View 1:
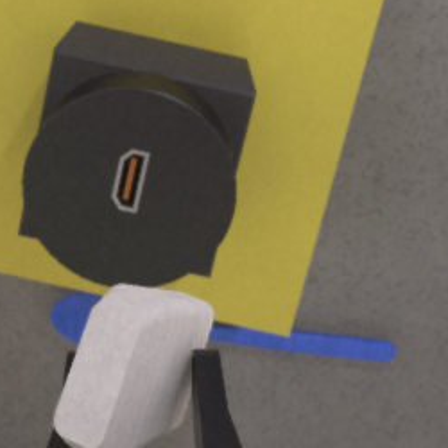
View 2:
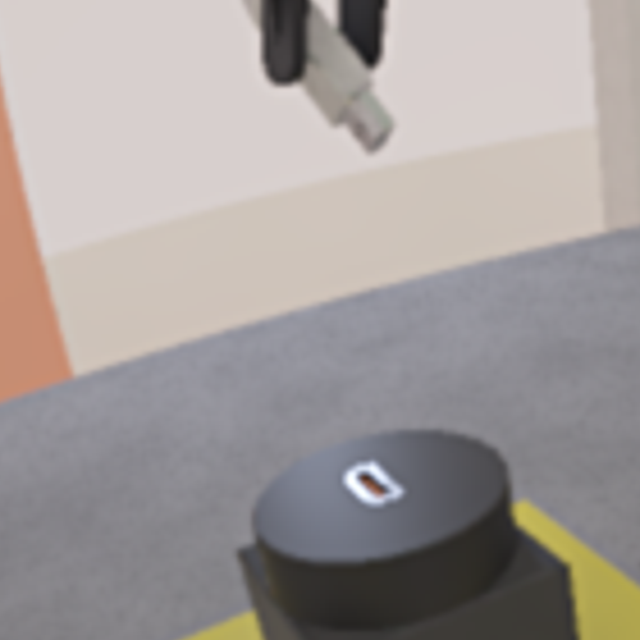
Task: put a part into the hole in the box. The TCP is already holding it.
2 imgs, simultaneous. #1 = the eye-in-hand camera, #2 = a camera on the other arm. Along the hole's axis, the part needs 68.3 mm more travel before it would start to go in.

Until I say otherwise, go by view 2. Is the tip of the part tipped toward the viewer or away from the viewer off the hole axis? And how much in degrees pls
22° toward
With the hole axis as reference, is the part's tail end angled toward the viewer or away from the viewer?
Away
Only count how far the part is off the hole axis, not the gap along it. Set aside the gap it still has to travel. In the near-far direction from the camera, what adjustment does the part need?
Move it nearer the camera.
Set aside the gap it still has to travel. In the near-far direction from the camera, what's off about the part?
It's too far from the camera.
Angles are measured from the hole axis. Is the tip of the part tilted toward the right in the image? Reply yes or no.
yes
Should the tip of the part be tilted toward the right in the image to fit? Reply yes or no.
no
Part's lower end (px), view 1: x=188, y=355
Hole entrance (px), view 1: x=129, y=180
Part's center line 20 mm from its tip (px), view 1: x=155, y=362
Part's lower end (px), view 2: x=381, y=142
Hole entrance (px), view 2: x=371, y=484
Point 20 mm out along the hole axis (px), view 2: x=353, y=397
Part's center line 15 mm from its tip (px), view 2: x=336, y=82
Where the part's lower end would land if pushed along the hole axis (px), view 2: x=430, y=455
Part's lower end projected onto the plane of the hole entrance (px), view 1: x=191, y=183
